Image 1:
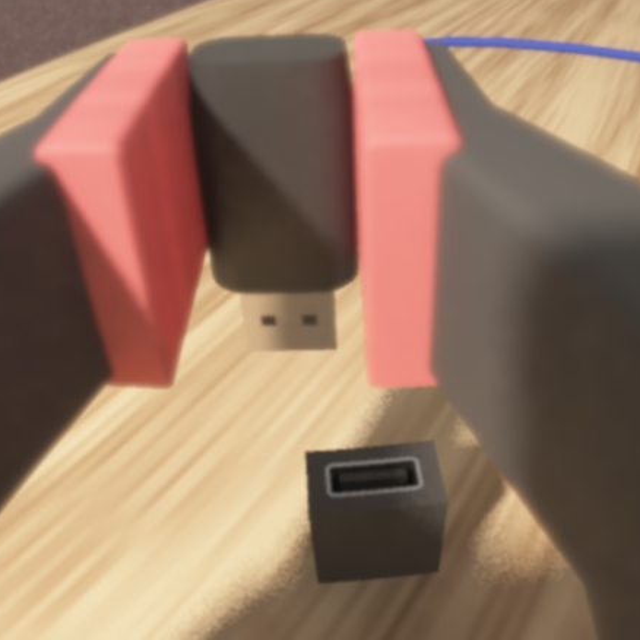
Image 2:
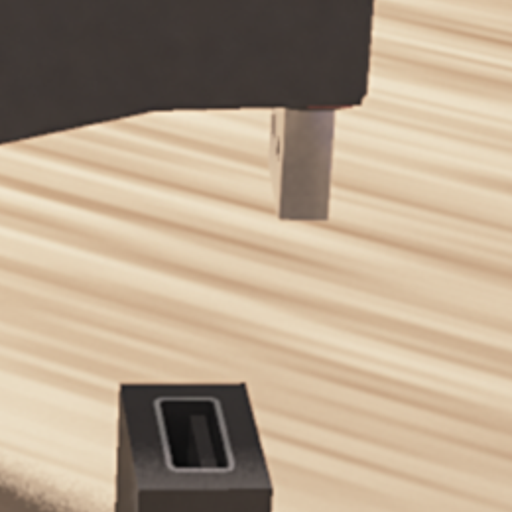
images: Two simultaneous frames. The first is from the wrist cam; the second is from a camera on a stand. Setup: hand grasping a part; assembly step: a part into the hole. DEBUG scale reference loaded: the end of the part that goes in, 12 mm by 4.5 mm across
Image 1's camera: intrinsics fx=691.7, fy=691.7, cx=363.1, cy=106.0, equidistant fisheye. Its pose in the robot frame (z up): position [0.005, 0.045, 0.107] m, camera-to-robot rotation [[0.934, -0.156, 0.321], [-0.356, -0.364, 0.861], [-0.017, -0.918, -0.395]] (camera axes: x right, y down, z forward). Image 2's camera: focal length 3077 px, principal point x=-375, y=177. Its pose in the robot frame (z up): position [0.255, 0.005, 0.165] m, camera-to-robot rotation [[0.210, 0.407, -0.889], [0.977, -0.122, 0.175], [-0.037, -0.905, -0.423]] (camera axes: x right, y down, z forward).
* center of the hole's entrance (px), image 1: x=373, y=477
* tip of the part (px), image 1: x=293, y=341
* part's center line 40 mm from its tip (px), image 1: x=268, y=58
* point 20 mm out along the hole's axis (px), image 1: x=372, y=384
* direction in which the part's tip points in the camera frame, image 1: [0.02, 0.92, 0.40]
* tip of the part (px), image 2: x=297, y=193
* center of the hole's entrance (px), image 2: x=193, y=434
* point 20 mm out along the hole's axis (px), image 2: x=203, y=237
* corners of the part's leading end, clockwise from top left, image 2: x=267, y=165, x=317, y=166, x=329, y=223, x=277, y=222
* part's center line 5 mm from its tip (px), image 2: x=301, y=143
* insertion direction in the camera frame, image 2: [0.04, 0.91, 0.42]
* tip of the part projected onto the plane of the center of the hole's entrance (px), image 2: x=286, y=382
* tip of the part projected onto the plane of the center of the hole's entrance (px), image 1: x=303, y=432
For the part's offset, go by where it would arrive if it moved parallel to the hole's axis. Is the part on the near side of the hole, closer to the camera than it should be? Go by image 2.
No
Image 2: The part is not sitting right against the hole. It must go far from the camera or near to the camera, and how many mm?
Near to the camera, by 11.0 mm.
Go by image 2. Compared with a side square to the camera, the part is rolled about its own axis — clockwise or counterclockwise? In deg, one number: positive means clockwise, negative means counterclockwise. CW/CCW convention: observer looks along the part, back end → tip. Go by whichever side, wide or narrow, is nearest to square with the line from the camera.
-6
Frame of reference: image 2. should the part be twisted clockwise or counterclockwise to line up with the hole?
counterclockwise
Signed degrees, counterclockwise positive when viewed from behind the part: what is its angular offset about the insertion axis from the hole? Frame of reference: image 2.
-3
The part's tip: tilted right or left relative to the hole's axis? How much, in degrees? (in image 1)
0°
